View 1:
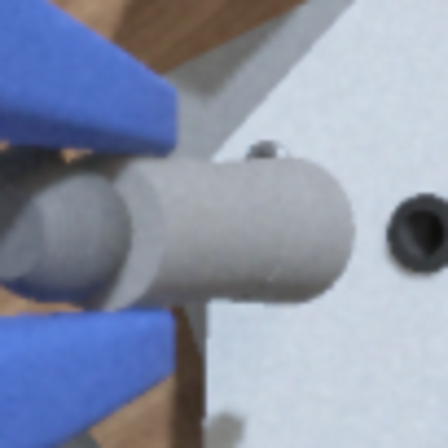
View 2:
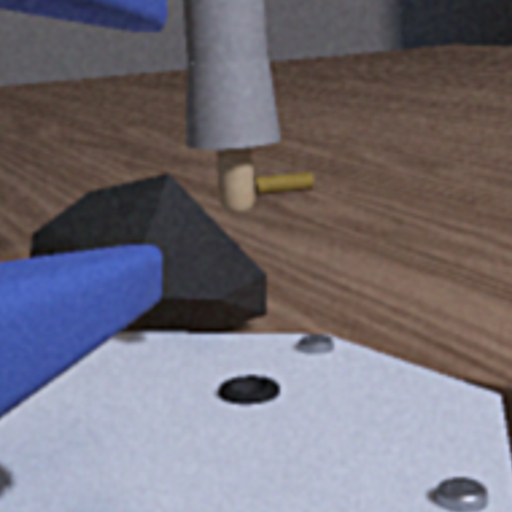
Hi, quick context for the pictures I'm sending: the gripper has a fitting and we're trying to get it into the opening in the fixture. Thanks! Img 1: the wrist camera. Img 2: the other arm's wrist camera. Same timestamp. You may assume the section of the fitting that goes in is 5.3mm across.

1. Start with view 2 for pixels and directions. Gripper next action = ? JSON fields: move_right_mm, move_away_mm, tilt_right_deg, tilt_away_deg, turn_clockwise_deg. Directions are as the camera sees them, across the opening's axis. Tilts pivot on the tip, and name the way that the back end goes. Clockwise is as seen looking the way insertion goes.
{"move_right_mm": 0.0, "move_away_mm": -0.1, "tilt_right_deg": 1, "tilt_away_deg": -1, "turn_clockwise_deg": 0}
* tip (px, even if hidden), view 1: [329, 230]
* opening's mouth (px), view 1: [422, 233]
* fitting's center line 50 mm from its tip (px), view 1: [28, 232]
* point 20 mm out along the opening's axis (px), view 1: [358, 231]
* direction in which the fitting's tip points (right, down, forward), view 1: [0.50, -0.01, 0.87]
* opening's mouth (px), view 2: [248, 384]
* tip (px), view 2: [238, 207]
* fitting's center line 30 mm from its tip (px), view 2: [223, 5]
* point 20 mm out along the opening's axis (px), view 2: [240, 257]
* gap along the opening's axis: 27.6 mm
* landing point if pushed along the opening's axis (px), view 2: [248, 384]
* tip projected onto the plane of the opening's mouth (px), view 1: [422, 233]
